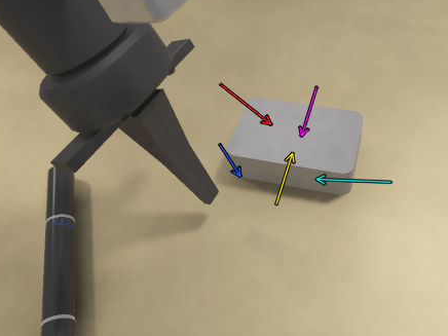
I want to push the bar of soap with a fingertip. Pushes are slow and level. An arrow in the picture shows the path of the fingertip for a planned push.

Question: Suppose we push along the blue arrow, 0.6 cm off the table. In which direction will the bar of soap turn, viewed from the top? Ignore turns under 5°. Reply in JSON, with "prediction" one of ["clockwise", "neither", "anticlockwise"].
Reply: {"prediction": "anticlockwise"}
